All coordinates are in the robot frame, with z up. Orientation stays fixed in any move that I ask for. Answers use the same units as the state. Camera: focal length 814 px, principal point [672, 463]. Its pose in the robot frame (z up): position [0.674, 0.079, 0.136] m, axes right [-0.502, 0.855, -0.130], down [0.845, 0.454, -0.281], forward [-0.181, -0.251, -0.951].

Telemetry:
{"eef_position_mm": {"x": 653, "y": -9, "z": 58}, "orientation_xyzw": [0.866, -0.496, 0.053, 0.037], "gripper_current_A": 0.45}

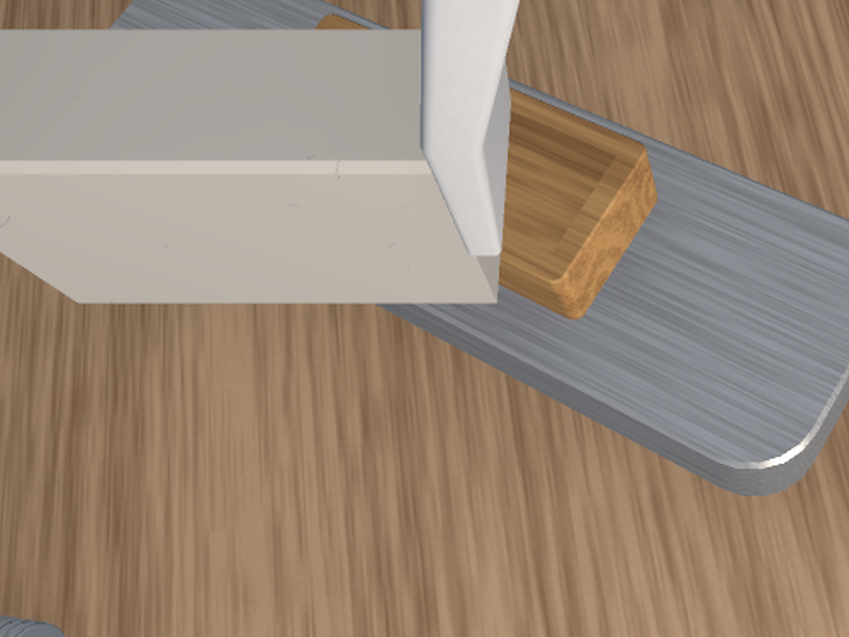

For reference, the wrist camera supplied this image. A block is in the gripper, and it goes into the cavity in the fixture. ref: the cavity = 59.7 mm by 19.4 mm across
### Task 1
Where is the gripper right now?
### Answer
{"x": 653, "y": -9, "z": 58}
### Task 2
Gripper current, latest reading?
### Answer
0.45 A
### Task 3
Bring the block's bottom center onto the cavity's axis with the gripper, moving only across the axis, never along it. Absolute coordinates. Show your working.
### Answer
Now at {"x": 653, "y": -9, "z": 58}
Move by {"x": -29, "y": -1, "z": 0}
x: 653 - 29 = 624
y: -9 - 1 = -10
z: 58 + 0 = 58
So: {"x": 624, "y": -10, "z": 58}
